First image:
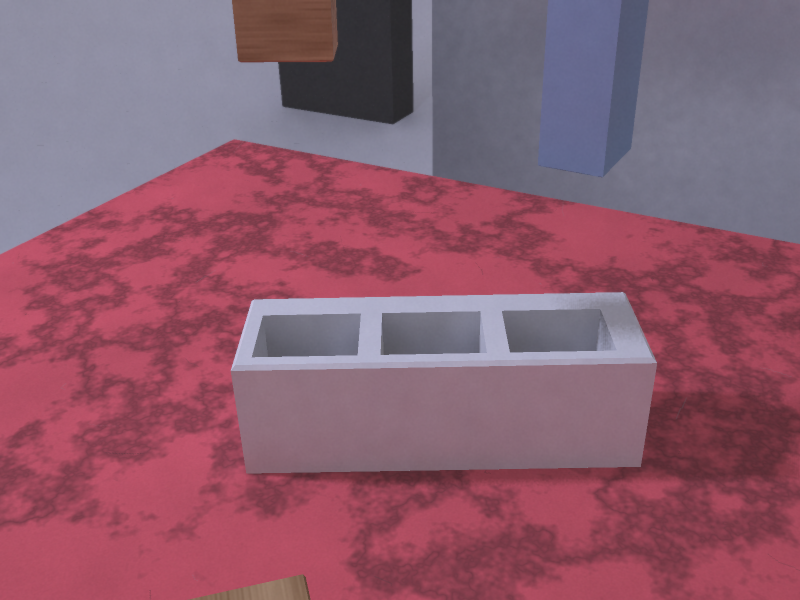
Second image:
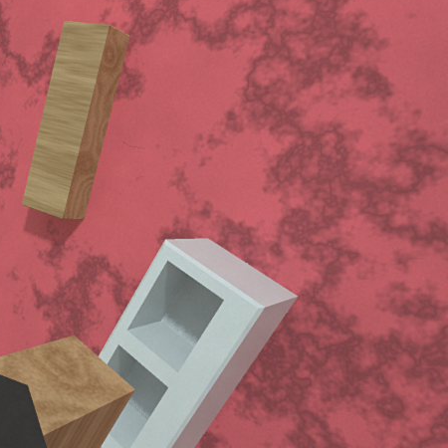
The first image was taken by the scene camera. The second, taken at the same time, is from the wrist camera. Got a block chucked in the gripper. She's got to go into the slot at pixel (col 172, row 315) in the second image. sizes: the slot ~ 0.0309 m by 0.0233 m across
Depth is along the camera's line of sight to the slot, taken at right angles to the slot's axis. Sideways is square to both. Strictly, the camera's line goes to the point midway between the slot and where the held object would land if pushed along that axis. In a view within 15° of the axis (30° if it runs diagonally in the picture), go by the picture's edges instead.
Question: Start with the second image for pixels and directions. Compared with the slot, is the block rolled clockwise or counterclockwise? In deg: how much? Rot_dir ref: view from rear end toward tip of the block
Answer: 0 degrees
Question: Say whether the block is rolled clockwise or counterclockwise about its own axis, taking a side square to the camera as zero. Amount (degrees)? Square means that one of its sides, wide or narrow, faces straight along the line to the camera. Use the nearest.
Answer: counterclockwise, 28 degrees
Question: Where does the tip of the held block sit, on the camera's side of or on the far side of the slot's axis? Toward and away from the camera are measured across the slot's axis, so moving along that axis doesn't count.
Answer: camera's side
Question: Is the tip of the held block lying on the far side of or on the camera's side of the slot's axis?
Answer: camera's side
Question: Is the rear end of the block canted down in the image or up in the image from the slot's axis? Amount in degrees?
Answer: down, 1 degree
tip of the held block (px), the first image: (289, 54)
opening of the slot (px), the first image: (308, 334)
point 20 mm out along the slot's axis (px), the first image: (302, 276)
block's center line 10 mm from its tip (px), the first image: (287, 16)
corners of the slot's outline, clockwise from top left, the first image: (262, 315), (360, 313), (357, 355), (251, 357)
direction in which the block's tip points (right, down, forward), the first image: [0.01, 0.87, 0.49]
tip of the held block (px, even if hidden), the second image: (79, 405)
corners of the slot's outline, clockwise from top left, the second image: (167, 260), (224, 300), (177, 372), (126, 330)
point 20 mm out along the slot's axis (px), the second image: (145, 323)
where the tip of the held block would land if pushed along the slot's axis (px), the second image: (216, 347)
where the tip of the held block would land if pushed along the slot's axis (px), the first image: (311, 304)
